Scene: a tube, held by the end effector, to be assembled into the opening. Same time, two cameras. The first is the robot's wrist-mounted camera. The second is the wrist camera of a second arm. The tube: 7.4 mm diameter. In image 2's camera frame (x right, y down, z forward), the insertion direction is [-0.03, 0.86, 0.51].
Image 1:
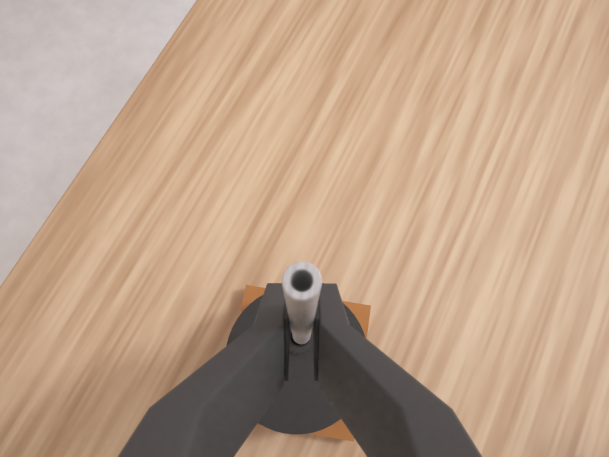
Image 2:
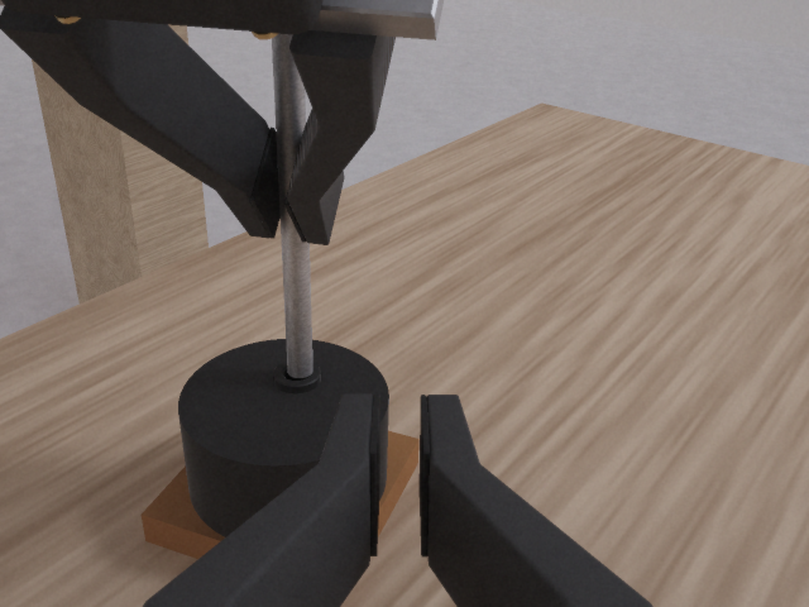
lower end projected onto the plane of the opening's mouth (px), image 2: x=300, y=371
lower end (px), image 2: x=300, y=370
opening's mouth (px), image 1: x=299, y=336
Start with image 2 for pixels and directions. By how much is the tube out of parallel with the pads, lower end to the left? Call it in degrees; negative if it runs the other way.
0
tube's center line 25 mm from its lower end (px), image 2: x=297, y=297
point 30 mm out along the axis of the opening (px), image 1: x=298, y=328
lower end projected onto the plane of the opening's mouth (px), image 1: x=301, y=335
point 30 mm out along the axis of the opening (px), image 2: x=293, y=282
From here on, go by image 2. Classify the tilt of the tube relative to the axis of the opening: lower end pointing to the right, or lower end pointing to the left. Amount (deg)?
0°
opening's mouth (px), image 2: x=296, y=371
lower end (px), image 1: x=301, y=335
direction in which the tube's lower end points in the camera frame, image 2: [-0.03, 0.86, 0.51]
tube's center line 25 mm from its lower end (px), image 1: x=301, y=329
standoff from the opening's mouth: 0.1 mm
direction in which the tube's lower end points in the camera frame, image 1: [-0.01, 0.29, 0.96]
